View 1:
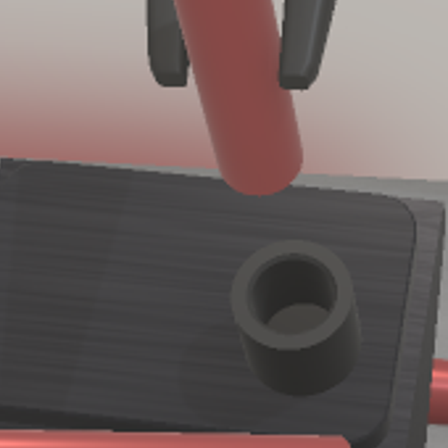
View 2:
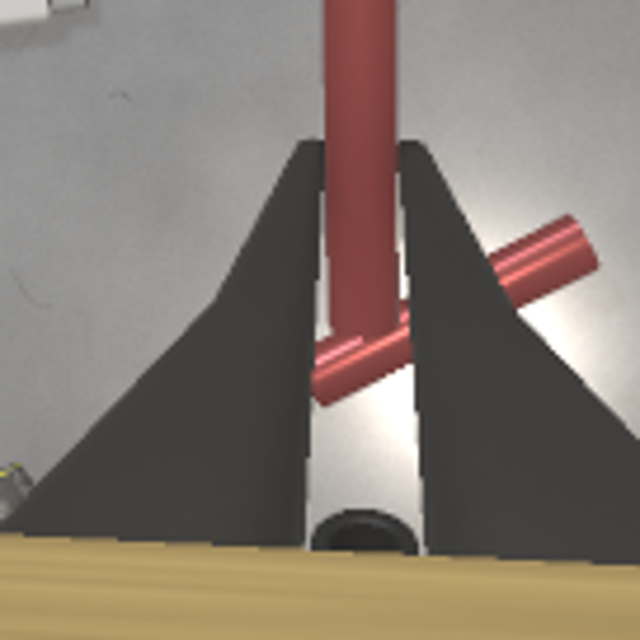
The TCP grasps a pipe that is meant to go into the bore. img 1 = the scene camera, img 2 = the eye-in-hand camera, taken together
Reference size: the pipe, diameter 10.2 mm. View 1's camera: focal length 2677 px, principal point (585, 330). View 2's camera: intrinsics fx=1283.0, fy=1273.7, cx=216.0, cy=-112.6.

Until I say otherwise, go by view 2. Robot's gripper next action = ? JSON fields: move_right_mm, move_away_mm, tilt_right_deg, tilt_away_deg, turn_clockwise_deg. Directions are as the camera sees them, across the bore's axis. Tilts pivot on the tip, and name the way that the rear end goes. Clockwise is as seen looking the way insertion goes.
{"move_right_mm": 0.0, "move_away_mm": 0.2, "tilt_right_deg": 0, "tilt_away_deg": 0, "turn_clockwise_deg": 0}
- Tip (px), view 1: (260, 157)
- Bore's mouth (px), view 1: (291, 294)
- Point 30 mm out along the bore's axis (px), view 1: (266, 184)
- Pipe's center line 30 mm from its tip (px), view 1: (228, 22)
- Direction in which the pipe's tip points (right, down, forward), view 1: [0.00, 0.42, 0.91]
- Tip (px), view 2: (362, 320)
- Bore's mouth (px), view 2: (364, 544)
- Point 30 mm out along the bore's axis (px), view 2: (363, 360)
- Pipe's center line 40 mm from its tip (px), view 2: (360, 52)
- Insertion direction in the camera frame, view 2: [0.03, 0.98, 0.19]
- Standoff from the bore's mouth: 36.4 mm
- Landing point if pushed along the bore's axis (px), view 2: (364, 545)
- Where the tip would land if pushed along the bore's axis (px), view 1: (291, 292)

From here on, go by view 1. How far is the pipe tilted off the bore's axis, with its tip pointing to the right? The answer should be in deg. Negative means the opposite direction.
0
